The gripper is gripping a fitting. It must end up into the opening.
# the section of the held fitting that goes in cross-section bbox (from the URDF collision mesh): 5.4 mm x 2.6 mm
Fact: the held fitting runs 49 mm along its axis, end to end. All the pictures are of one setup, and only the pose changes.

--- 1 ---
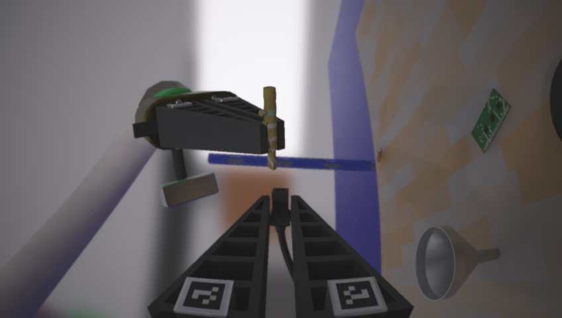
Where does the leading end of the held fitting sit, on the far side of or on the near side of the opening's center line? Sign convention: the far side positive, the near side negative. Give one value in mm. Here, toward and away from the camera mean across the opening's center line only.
+0.3

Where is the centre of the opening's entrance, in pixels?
(280, 189)

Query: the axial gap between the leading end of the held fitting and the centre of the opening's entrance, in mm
14.1

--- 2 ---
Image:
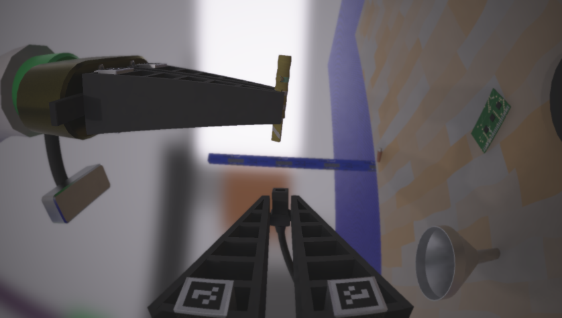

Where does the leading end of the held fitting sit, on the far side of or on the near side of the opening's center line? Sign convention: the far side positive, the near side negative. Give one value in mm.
-0.9

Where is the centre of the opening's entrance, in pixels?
(280, 189)

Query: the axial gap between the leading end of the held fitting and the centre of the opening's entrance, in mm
31.0

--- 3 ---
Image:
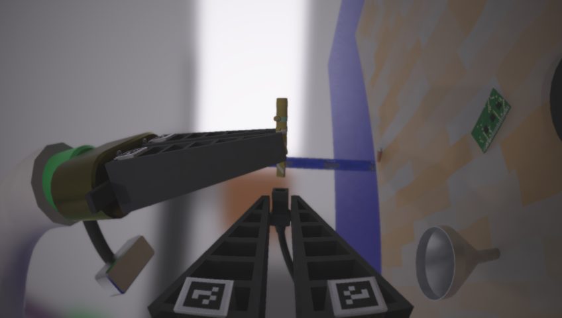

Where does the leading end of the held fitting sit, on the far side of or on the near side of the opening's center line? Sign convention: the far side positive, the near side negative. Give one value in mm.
+6.1

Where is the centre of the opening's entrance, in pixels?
(280, 189)

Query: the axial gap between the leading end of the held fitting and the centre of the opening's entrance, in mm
6.3

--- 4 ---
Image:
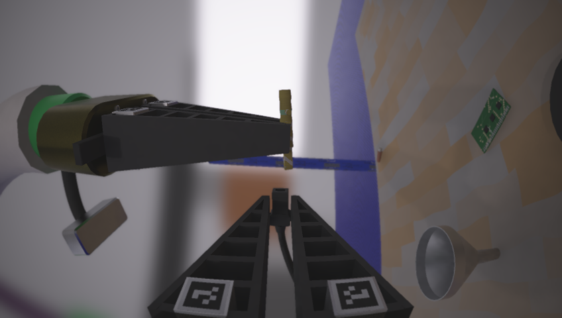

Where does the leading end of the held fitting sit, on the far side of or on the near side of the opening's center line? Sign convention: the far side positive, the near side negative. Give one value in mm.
+6.4

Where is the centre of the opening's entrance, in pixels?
(280, 189)

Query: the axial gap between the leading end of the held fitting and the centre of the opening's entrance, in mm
11.2

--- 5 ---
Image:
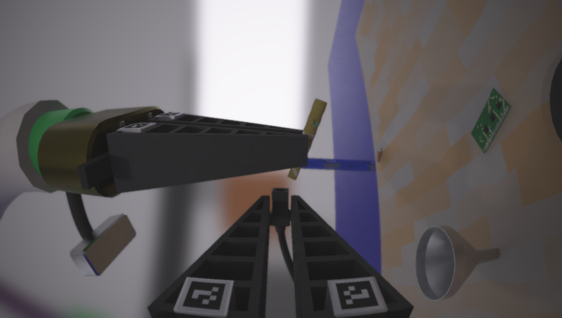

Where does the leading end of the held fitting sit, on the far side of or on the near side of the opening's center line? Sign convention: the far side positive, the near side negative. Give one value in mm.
-1.5

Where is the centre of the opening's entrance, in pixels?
(280, 189)

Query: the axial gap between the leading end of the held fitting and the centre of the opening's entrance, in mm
8.4

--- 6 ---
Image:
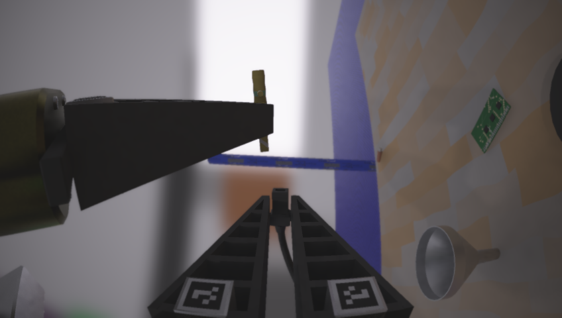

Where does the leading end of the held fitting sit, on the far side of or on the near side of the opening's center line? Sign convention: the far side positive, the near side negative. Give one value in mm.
+6.2

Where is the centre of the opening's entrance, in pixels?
(280, 189)

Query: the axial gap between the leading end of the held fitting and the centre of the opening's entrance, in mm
23.0

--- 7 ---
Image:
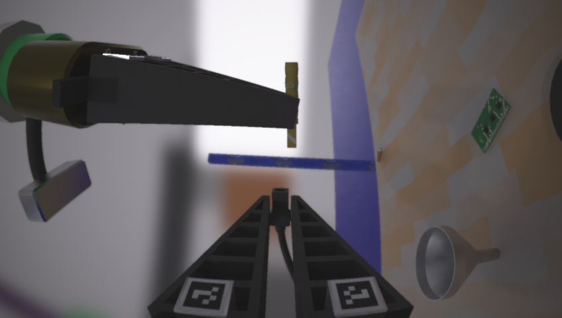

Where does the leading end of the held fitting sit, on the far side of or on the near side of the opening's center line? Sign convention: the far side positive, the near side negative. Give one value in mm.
-0.3

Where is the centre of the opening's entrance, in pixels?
(280, 189)

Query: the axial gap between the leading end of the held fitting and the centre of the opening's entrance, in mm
26.9
